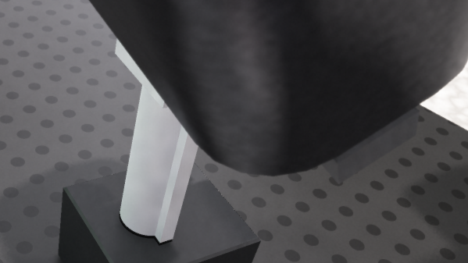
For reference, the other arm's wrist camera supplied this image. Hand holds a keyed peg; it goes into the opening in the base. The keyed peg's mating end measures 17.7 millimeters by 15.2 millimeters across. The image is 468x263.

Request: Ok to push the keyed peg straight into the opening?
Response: Yes. It's lined up and straight, so push it straight in.
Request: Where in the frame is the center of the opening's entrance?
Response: (147, 217)
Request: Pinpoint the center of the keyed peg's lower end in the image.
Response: (147, 216)
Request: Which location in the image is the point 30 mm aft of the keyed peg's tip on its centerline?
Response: (166, 131)
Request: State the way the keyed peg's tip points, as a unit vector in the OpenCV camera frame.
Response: [-0.11, 0.71, 0.69]
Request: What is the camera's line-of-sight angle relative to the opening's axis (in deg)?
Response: 44°
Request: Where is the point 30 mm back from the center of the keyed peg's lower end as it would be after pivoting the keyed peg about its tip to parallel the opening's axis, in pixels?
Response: (165, 131)
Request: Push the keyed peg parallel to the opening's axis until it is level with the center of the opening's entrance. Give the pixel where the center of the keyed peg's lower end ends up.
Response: (147, 217)
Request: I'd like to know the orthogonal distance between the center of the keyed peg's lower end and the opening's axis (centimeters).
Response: 0.0 cm
